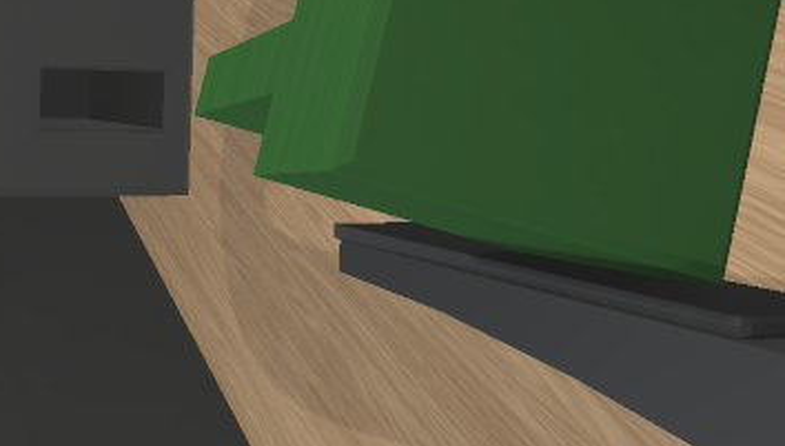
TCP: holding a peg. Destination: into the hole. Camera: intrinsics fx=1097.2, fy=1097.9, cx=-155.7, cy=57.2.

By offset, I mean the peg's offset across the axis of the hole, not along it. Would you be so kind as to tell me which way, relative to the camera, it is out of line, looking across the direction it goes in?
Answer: Away from the camera
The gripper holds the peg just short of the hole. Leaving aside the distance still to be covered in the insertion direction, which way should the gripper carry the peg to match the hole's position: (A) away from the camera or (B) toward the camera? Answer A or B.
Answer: B
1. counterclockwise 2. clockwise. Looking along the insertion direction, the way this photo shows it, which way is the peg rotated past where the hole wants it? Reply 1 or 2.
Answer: 2
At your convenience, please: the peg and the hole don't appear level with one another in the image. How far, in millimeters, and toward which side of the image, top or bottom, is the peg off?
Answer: Toward the top, 1 mm
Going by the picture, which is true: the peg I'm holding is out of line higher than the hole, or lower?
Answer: higher
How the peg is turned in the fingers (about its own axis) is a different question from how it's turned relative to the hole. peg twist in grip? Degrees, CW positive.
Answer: +15°
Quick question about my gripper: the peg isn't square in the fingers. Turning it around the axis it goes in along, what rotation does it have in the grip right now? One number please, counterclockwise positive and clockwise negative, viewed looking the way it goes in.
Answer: -15°
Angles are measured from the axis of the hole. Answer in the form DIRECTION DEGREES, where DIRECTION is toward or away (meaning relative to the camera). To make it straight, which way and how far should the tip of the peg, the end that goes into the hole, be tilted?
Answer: toward 18
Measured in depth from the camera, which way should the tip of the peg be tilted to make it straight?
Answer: Toward the camera
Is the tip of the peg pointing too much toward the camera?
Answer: No
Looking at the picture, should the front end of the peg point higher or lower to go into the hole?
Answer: higher
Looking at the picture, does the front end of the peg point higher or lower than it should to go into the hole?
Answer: lower
